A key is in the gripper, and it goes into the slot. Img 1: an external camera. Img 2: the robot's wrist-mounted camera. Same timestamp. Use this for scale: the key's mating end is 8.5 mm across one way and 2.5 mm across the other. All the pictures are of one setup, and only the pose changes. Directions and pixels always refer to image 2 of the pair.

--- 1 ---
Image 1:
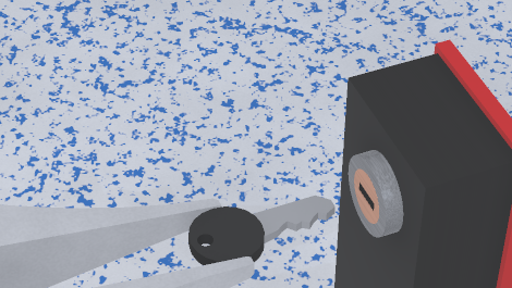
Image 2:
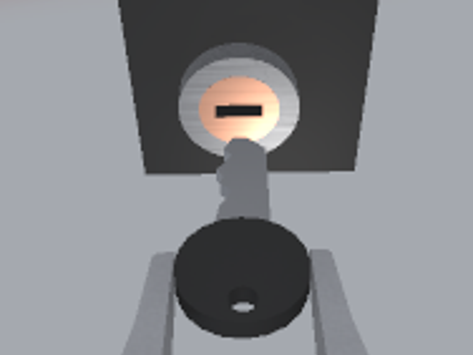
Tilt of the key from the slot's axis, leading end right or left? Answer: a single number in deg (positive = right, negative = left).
0

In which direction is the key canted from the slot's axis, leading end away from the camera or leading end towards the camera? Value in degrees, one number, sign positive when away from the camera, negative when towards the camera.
0

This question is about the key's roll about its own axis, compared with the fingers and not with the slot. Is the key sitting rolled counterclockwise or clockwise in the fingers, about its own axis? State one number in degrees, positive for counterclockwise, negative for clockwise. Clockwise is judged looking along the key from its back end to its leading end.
0

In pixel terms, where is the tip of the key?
(239, 143)

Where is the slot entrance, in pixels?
(239, 111)

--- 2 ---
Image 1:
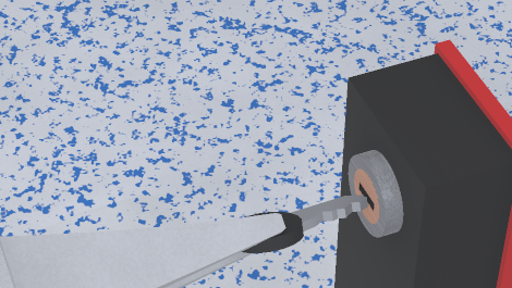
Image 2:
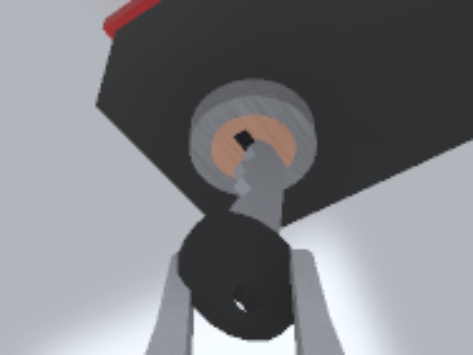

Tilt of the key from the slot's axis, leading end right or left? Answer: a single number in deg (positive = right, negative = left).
7

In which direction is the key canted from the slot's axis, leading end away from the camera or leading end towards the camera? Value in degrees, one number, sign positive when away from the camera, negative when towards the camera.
2

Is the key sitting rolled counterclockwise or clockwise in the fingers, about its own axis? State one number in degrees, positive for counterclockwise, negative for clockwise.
-31

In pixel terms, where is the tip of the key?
(261, 147)

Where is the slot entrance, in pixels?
(253, 149)

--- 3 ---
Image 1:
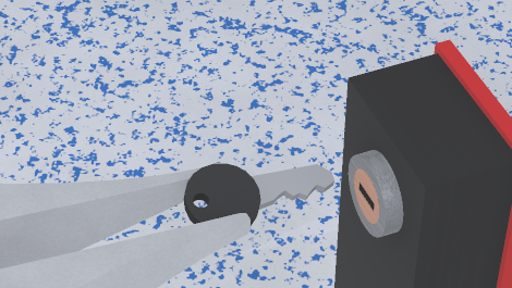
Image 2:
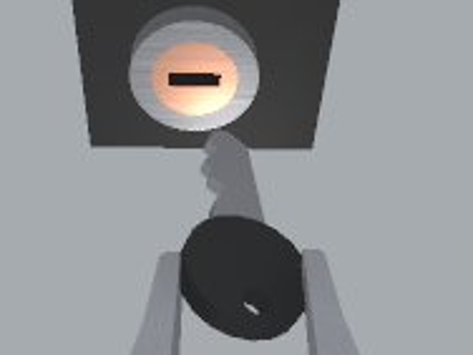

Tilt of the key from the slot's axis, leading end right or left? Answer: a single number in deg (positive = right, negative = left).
-5

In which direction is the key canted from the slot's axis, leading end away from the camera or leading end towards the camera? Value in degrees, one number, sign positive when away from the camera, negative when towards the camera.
-3

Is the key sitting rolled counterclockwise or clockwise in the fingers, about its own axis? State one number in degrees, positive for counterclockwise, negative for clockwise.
-23

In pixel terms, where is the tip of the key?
(218, 136)

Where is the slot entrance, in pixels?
(194, 79)
